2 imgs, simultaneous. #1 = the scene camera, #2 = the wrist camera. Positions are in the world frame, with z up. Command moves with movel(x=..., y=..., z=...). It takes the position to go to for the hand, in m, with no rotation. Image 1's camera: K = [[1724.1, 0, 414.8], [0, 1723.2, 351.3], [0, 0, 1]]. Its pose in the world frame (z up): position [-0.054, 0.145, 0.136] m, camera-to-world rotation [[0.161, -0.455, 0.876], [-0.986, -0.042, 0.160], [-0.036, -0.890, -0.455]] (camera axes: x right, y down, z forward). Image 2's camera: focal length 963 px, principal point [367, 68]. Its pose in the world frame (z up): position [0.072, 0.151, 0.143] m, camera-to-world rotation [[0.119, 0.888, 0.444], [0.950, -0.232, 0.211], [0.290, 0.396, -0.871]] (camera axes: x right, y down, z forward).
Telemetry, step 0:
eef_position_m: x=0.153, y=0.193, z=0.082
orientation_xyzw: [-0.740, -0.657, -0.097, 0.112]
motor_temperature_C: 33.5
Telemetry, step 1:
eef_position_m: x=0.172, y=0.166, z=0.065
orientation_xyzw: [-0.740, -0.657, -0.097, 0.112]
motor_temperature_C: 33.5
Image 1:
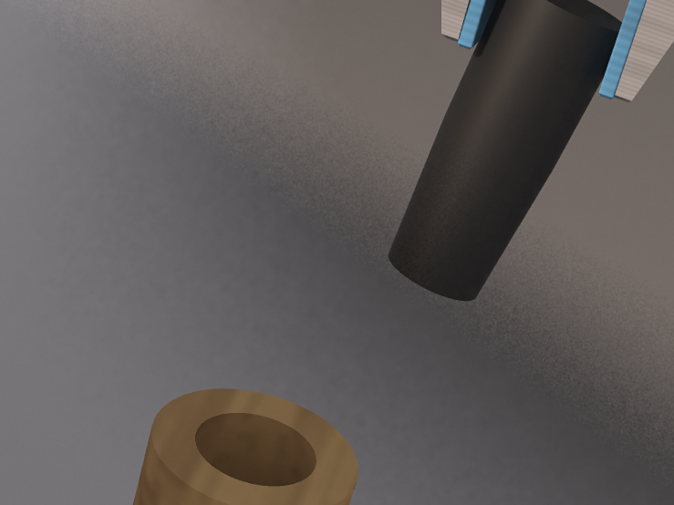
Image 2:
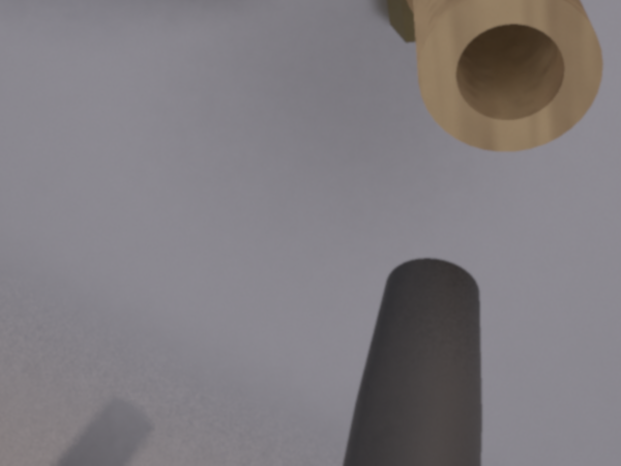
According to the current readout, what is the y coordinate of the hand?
0.166
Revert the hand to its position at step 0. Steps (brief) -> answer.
Now at x=0.172, y=0.166, z=0.065
Move by x=-0.019, y=0.027, z=0.017
x: 0.172 - 0.019 = 0.153
y: 0.166 + 0.027 = 0.193
z: 0.065 + 0.017 = 0.082
Answer: movel(x=0.153, y=0.193, z=0.082)
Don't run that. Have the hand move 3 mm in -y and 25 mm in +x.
movel(x=0.197, y=0.163, z=0.065)
